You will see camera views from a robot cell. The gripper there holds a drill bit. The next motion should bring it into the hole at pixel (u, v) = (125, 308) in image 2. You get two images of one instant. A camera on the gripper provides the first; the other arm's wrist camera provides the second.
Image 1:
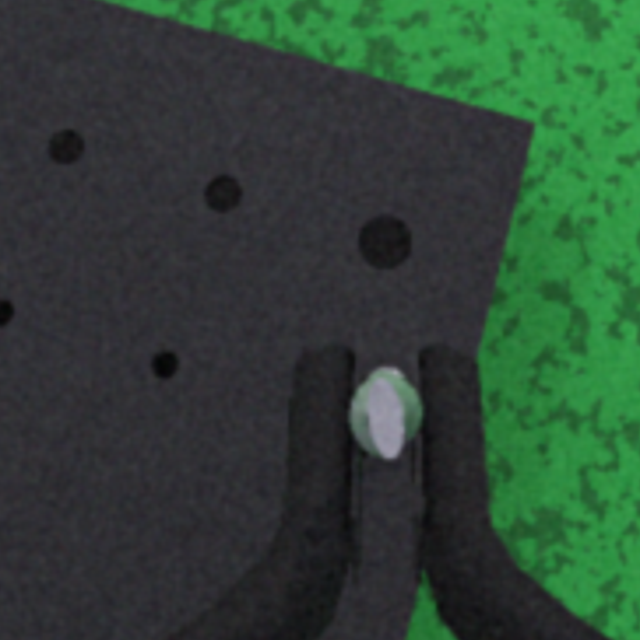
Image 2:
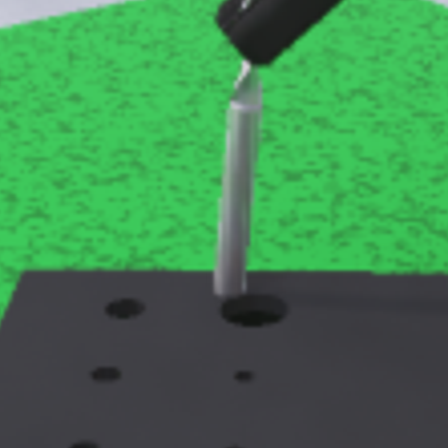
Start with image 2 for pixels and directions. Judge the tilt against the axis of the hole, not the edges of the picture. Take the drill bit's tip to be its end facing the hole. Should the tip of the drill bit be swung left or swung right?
It should be swung right.
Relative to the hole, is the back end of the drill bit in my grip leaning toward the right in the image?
Yes
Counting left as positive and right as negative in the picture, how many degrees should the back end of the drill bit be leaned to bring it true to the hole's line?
6°
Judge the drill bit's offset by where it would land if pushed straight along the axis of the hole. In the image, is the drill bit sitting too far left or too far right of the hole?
Right
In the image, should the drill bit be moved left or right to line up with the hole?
Left
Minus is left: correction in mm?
-17 mm
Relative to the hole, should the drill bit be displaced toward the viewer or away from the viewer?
Toward the viewer
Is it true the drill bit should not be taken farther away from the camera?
Yes
